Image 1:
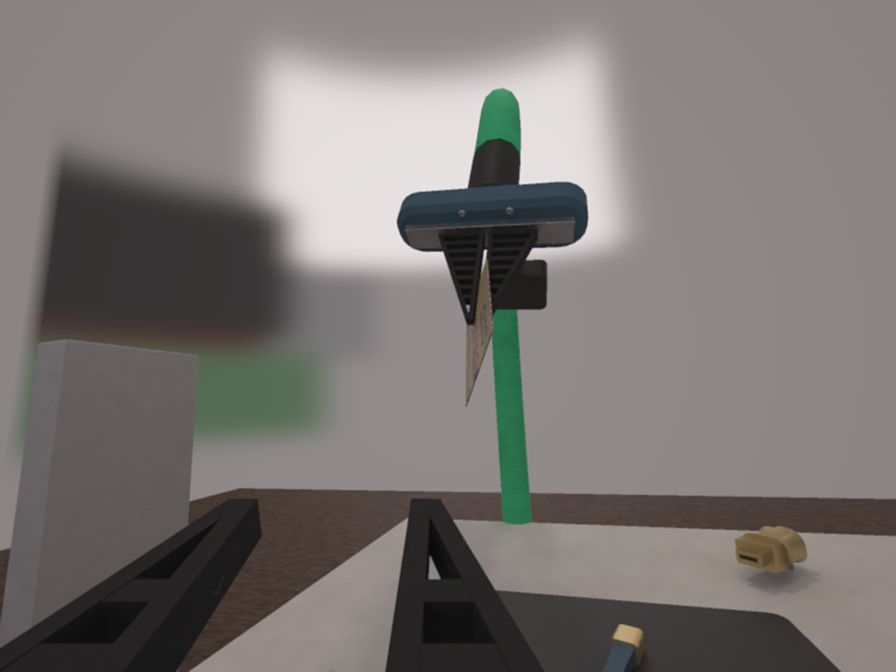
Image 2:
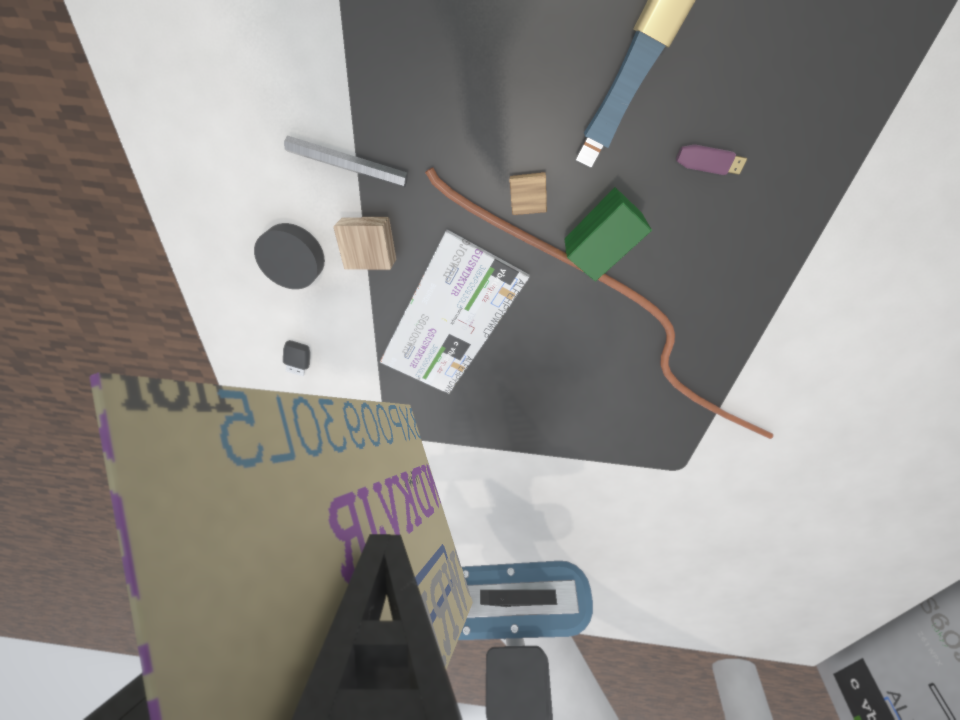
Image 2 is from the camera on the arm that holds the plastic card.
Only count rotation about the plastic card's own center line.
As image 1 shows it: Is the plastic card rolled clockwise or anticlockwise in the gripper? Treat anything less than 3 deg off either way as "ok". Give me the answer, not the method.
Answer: Clockwise
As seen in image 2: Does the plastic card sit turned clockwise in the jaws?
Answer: No
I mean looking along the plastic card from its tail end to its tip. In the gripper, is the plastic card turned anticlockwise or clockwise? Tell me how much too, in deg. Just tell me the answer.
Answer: 19 deg anticlockwise
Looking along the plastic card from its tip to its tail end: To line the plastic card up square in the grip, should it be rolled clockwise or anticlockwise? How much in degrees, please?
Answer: 19 deg anticlockwise
